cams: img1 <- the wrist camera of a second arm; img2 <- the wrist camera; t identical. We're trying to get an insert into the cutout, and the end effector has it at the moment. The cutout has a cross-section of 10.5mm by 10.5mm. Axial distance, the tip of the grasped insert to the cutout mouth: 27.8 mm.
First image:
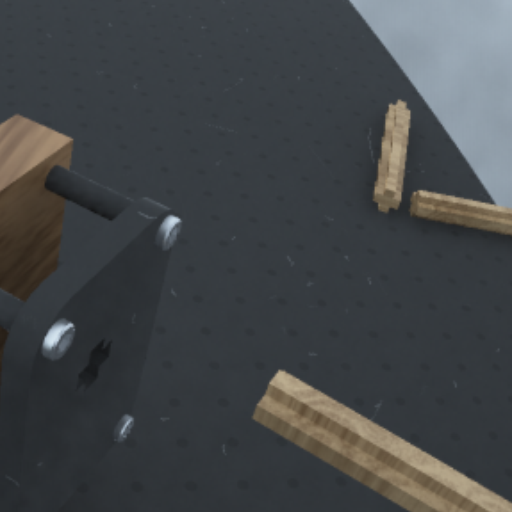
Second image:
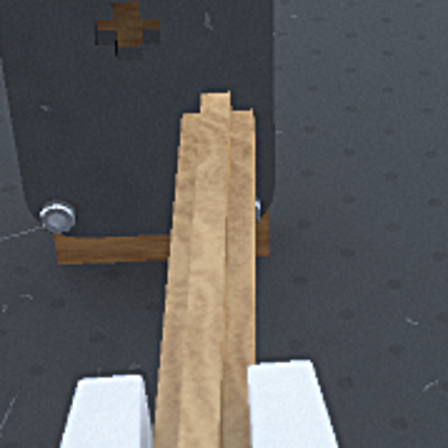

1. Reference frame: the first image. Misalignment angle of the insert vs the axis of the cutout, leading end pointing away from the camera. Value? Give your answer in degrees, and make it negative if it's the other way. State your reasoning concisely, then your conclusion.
If it were straight, the insert would be seen about 84° from end-on
It's seen about 82° from end-on
Its tail end leans 84 - 82 = 2° towards the camera, so its leading end points away from the camera
So: 2

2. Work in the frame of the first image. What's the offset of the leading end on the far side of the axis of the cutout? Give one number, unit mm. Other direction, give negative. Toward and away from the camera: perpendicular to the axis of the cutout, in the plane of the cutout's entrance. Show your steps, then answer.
The first image: leading end at (267, 394), cutout at (94, 365)
The second image: leading end at (218, 123), cutout at (127, 32)
Let g be the gap along the axis, d the offset away from the first image's camera, and s the offset downward in the first image
s ≈ -10.2 mm
In the first image it looks 29.3 mm out along the axis: 0.96 g + 0.29 d + 0.01 s = 29.3
In the second image it looks 13.9 mm across the axis (right is positive): 0.78 d - 0.63 s = 13.9
Solving: g = 27.7 mm, d = 9.6 mm
So: 9.6

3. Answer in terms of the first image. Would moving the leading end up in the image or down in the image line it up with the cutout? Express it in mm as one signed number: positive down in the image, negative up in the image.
10.2
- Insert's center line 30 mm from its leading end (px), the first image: (413, 479)
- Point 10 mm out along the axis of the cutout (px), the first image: (142, 392)
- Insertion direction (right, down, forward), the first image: [-0.84, -0.46, 0.30]
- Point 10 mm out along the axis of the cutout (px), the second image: (124, 63)
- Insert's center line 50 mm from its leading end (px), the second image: (208, 370)
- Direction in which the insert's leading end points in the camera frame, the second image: [-0.01, -0.63, 0.78]
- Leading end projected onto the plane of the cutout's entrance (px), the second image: (214, 31)
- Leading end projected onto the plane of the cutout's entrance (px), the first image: (135, 323)
